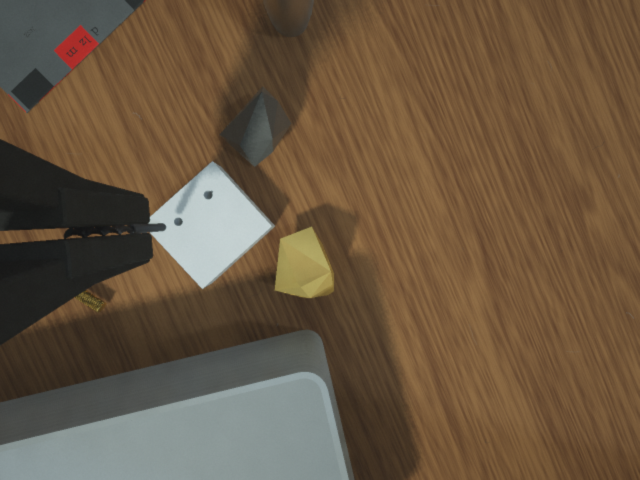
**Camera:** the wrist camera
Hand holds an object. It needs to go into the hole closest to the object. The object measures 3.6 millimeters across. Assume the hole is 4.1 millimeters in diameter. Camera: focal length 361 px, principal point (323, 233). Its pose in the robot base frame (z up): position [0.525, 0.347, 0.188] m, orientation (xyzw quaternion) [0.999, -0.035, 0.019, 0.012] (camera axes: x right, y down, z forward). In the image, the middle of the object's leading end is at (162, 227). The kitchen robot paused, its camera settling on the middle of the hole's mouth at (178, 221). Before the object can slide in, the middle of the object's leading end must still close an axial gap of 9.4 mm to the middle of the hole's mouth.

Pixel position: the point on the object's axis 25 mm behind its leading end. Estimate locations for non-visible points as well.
(133, 229)
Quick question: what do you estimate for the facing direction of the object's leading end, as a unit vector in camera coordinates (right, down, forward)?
[-0.01, -0.04, 1.00]
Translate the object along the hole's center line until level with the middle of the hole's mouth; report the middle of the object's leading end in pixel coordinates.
(170, 227)
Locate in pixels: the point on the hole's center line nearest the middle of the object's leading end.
(170, 221)
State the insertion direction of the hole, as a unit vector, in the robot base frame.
[0.00, 0.00, -1.00]
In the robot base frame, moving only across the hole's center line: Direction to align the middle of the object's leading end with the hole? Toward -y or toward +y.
+y
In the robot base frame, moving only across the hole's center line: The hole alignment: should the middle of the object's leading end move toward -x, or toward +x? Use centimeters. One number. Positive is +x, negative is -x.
0.36
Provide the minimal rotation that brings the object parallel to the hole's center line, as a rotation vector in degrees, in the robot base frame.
[-1, 2, 0]
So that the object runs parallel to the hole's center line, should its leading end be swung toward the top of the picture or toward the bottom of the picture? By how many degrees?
1° down
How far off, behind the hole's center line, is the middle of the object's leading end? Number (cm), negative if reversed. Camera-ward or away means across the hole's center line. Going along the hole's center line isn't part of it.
0.34
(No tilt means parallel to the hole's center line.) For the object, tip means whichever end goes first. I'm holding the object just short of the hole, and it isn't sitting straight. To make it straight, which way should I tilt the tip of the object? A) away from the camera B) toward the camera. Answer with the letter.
A
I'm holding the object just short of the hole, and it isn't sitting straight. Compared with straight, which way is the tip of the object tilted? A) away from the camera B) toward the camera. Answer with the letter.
B
